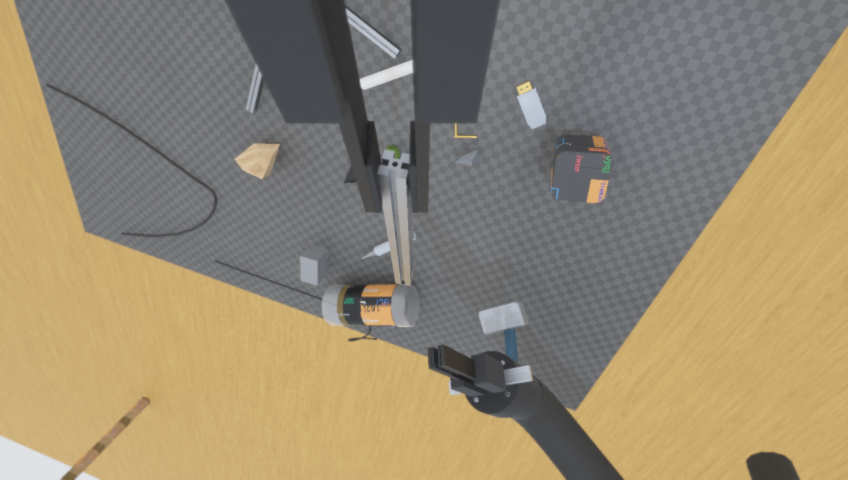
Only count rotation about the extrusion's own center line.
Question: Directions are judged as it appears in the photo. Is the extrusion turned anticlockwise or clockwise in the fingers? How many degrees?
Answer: Clockwise, 12°
